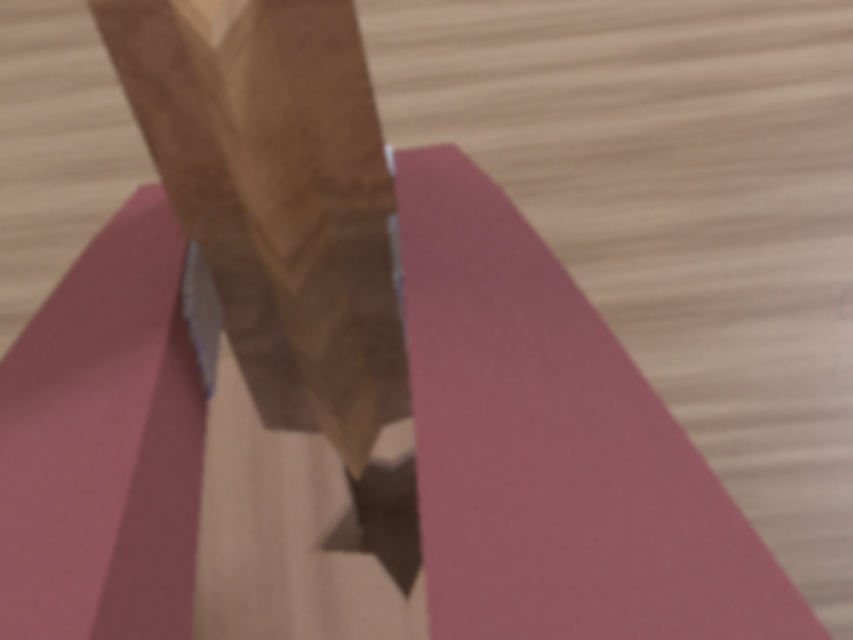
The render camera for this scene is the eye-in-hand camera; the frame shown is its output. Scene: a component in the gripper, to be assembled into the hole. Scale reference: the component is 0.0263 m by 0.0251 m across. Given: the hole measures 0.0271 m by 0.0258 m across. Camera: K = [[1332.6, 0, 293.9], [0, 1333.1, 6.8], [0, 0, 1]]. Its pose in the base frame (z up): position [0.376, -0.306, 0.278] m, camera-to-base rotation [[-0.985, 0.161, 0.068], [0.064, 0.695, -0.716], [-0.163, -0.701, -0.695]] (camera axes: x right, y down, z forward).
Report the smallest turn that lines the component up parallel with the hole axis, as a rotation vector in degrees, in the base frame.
[0, -1, 0]

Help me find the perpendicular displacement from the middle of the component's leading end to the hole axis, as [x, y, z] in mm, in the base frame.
[-2.7, 3.5, 0.0]

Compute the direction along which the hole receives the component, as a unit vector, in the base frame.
[0.00, 0.00, -1.00]

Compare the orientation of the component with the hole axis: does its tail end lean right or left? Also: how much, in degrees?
1° left

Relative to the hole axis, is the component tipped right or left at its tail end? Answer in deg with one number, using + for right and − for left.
-1

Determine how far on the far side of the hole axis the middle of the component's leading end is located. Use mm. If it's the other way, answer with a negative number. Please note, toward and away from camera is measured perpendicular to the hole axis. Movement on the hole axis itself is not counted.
3.9

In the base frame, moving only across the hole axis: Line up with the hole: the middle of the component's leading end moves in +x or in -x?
-x
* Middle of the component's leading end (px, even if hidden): [351, 396]
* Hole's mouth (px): [396, 511]
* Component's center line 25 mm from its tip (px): [323, 305]
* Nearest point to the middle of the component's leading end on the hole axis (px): [372, 415]
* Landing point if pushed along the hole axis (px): [377, 492]
